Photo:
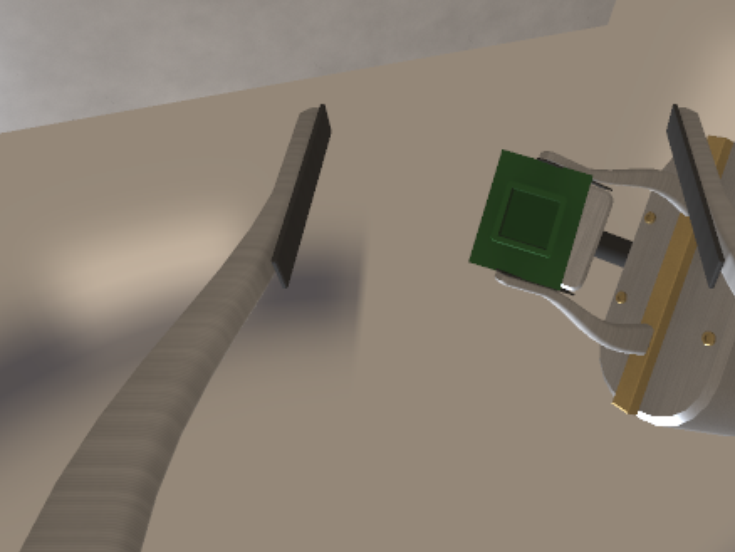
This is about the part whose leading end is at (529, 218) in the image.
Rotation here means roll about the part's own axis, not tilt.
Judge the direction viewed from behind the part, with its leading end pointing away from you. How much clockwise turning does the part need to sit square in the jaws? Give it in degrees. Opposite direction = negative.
-4.1
